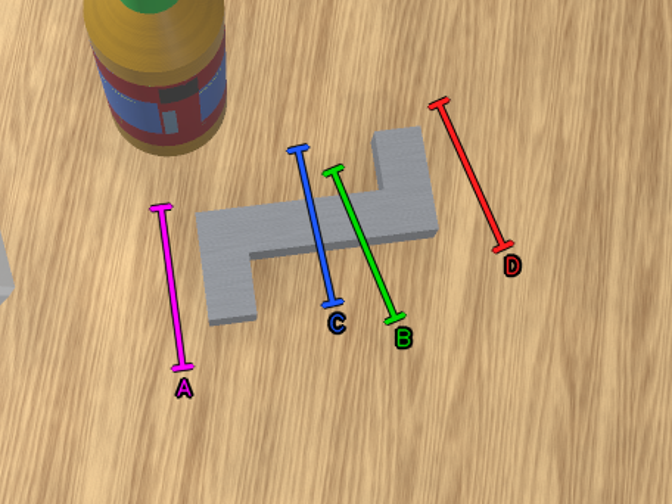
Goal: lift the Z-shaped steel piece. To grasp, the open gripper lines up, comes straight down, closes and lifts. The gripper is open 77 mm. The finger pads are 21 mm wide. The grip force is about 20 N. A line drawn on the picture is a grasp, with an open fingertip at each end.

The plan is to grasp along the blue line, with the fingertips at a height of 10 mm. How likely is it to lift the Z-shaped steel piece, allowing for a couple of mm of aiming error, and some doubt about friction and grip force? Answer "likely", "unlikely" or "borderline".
likely
